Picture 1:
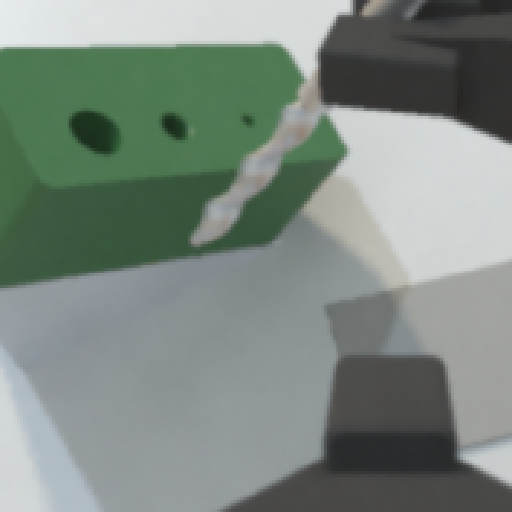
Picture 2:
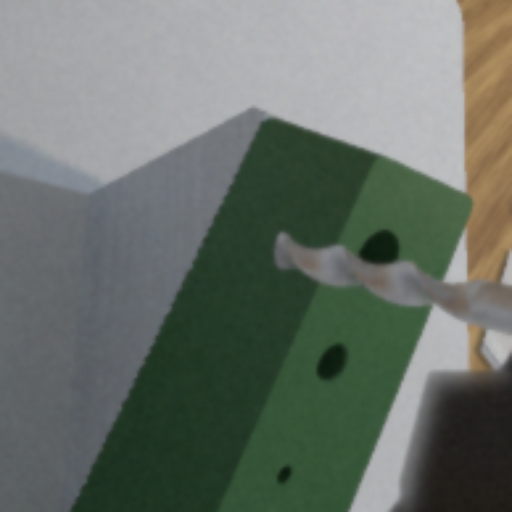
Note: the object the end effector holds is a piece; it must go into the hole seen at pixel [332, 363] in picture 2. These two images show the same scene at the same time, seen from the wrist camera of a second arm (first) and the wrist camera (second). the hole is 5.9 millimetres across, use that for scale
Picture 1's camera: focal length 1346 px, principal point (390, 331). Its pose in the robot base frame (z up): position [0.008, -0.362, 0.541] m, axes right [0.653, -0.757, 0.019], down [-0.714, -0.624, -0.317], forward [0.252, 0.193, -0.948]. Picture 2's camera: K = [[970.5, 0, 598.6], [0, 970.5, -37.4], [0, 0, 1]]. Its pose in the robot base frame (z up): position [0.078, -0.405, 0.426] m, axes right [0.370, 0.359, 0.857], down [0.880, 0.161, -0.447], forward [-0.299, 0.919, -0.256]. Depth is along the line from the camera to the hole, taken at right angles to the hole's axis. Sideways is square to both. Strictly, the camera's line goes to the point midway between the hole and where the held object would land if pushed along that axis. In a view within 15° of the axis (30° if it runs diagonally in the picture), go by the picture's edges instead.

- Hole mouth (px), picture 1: (176, 126)
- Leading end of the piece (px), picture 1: (201, 235)
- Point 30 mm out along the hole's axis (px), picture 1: (255, 14)
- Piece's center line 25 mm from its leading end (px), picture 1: (267, 156)
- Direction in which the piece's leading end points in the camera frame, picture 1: [-0.51, 0.43, 0.74]
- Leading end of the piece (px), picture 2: (282, 250)
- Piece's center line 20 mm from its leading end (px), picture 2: (373, 274)
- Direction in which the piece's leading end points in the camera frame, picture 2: [-0.80, 0.02, 0.59]
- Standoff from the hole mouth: 7 mm
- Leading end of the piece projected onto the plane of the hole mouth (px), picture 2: (250, 236)
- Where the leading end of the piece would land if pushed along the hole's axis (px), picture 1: (180, 261)
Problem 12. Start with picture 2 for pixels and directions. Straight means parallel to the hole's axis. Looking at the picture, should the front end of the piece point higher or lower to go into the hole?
higher
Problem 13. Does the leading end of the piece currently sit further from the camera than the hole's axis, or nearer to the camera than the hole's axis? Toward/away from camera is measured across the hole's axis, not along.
Nearer
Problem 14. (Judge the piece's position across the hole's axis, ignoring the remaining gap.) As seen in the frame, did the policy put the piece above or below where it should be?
Above
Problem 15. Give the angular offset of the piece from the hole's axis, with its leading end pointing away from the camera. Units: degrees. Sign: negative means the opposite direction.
6
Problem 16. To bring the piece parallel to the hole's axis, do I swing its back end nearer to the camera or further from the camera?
Further
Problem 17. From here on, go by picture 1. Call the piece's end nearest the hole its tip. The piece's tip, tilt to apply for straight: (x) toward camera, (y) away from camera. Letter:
x
